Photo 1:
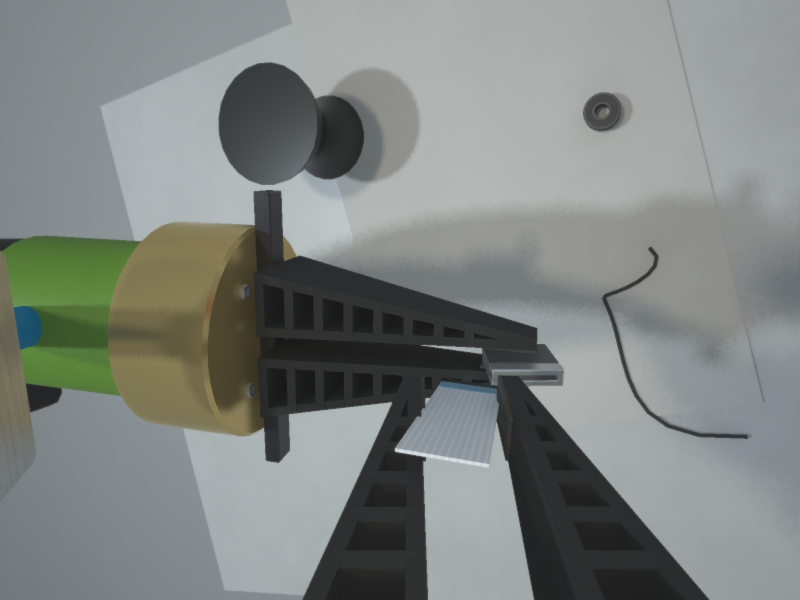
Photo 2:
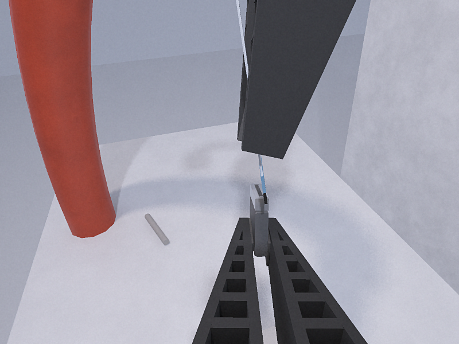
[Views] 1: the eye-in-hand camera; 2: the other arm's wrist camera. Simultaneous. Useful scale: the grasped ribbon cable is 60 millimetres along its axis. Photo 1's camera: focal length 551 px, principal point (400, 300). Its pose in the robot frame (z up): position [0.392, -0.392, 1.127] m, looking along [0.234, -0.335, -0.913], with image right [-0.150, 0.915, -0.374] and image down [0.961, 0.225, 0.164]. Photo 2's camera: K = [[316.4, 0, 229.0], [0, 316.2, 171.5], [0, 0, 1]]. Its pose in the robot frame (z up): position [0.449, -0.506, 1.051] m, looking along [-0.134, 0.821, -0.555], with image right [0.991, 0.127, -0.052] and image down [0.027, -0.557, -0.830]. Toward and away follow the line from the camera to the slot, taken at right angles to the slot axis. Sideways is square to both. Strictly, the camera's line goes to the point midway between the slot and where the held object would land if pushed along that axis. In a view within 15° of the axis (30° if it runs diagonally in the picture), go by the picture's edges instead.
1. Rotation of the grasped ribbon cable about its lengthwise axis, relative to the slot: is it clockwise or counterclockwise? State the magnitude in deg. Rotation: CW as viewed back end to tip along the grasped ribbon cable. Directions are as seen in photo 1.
clockwise, 5°
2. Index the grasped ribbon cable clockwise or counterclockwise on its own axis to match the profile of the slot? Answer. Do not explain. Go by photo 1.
counterclockwise
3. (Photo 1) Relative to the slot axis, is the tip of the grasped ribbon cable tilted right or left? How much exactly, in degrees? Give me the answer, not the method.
right, 7°
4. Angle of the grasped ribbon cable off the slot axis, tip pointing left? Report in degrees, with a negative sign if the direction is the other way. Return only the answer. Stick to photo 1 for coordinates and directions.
-7
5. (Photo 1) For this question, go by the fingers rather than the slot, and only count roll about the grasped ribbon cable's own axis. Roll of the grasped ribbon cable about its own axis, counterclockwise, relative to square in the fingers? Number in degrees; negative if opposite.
-6
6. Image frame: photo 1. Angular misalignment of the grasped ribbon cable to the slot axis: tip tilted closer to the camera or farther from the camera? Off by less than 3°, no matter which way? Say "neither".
farther
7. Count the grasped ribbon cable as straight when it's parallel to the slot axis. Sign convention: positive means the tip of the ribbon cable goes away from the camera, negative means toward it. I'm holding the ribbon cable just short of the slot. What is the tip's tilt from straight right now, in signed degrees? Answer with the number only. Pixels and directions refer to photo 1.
14
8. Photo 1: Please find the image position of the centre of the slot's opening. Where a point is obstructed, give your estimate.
(527, 378)
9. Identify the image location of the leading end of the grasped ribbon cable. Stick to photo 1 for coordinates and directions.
(472, 383)
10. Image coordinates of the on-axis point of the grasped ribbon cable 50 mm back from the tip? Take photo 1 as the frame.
(448, 440)
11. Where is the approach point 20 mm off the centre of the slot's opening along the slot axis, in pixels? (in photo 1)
(544, 408)
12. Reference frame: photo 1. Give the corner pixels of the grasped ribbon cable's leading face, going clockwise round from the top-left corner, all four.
(443, 378), (502, 386), (501, 389), (443, 381)
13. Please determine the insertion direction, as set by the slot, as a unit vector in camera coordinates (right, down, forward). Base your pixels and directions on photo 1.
[0.02, -0.23, 0.97]
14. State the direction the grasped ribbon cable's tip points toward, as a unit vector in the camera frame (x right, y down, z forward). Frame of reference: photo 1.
[0.22, -0.06, 0.97]
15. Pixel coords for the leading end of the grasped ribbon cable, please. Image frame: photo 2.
(264, 192)
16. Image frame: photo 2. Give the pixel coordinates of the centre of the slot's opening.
(258, 190)
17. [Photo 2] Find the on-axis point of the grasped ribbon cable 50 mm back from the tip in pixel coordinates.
(242, 35)
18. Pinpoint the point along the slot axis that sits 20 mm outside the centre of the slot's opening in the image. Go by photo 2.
(259, 139)
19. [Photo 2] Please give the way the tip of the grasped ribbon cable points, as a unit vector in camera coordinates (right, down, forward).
[0.17, 0.90, 0.41]
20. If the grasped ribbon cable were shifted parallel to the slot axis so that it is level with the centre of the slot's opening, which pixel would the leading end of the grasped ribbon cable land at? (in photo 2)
(264, 202)
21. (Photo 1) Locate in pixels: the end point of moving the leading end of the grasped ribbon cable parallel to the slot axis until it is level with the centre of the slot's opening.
(470, 378)
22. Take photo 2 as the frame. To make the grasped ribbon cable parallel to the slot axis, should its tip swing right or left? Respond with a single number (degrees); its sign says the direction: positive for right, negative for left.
-8
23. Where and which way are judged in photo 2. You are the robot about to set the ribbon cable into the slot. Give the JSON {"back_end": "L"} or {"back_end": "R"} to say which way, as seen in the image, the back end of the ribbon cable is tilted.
{"back_end": "L"}
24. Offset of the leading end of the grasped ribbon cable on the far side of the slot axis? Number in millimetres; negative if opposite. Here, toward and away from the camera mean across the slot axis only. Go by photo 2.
-15.8
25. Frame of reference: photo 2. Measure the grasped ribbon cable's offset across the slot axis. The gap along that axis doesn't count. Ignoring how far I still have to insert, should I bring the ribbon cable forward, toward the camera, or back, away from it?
I should bring it back.
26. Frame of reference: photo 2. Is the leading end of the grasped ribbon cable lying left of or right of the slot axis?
right
